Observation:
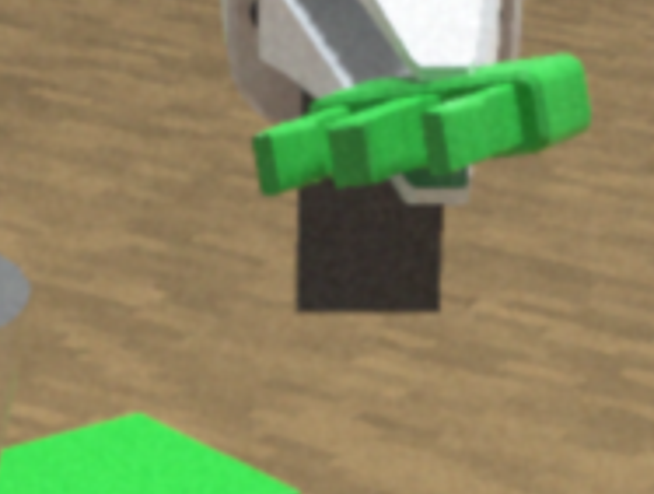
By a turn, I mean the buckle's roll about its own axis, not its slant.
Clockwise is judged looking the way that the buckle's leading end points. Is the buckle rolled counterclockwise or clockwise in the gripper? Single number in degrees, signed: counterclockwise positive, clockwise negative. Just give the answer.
-17
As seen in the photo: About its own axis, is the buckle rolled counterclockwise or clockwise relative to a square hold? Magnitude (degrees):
17° counterclockwise
